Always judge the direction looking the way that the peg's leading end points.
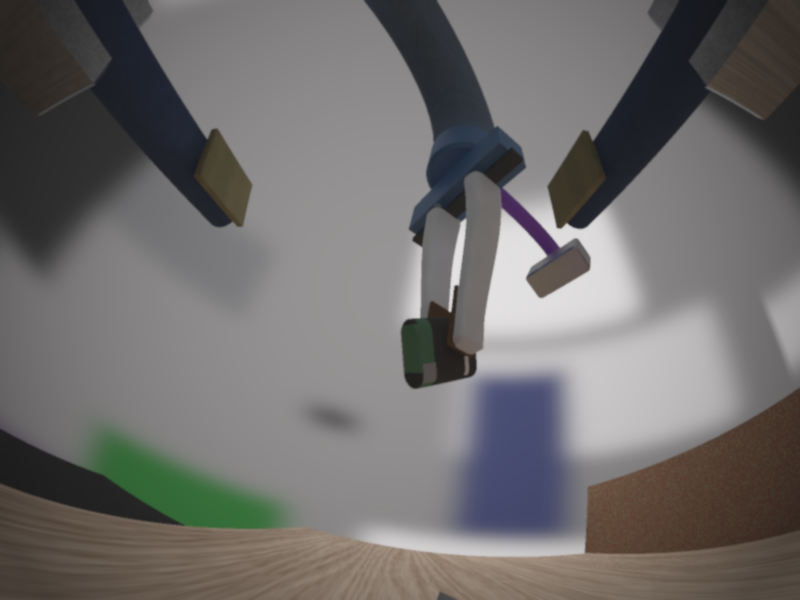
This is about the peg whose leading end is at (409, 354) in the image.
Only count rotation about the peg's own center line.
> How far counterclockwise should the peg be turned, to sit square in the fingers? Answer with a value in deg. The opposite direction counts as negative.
-17
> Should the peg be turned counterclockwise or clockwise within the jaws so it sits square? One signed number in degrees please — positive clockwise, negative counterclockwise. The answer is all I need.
17
